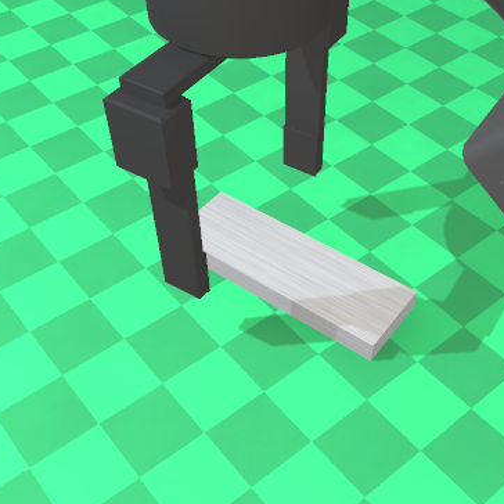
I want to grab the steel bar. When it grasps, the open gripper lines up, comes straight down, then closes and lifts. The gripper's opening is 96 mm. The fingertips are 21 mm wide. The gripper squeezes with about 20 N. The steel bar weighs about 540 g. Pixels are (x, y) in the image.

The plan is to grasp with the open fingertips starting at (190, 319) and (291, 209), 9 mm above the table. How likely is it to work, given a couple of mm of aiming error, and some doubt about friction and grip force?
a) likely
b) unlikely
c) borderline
a
